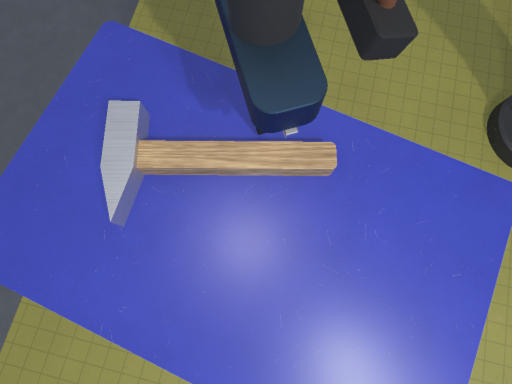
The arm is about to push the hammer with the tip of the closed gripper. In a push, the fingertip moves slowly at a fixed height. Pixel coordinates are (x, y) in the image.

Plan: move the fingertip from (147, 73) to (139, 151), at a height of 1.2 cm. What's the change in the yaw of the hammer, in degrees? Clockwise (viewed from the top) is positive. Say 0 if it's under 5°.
0
